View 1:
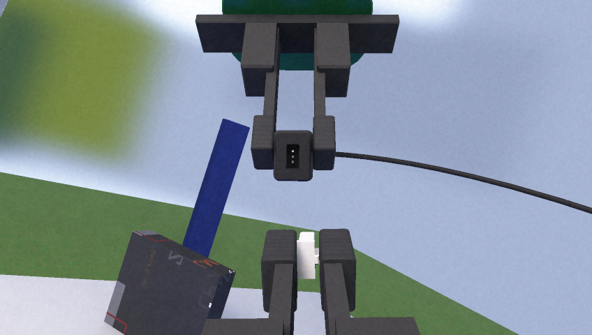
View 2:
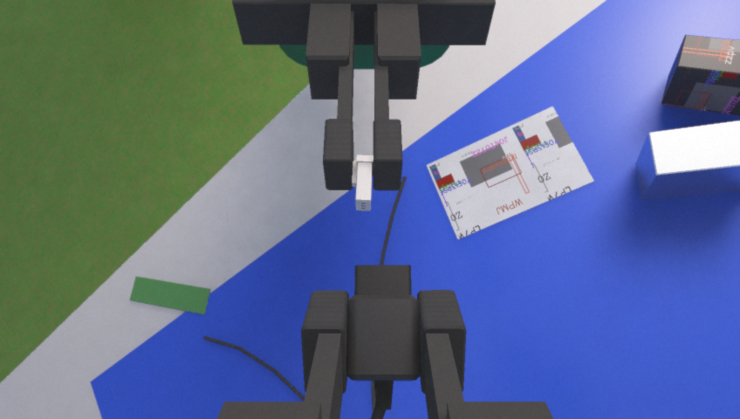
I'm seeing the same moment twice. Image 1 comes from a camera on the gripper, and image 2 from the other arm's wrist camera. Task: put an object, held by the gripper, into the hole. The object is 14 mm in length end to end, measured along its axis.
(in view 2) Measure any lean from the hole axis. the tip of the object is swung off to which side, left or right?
left

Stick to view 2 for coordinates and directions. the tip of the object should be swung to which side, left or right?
right

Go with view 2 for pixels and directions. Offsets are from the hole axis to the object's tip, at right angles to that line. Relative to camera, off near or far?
Far

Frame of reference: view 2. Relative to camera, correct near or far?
Near

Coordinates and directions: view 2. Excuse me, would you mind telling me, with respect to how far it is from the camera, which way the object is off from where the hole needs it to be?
Too far from the camera

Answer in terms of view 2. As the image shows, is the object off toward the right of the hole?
No

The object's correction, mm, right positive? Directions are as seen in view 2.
5 mm
